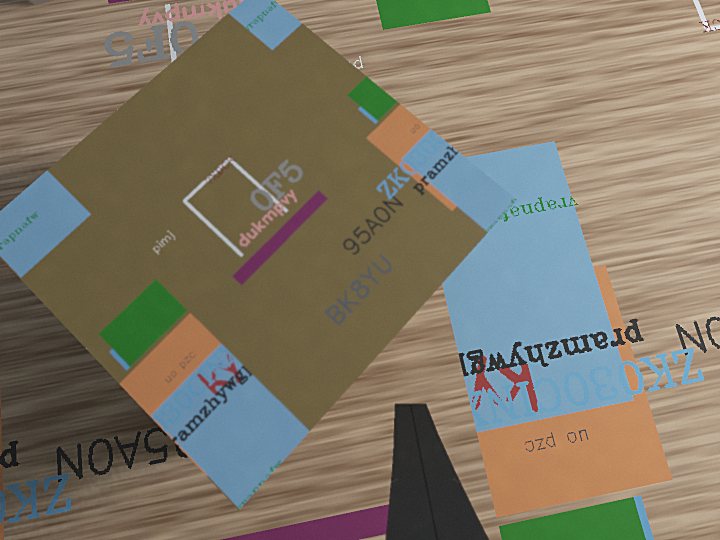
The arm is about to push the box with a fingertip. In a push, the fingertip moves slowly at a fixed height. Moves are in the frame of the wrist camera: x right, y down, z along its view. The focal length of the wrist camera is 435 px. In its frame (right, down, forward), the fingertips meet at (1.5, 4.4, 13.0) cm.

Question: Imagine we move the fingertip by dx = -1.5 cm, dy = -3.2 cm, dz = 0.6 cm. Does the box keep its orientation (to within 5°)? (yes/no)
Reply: no
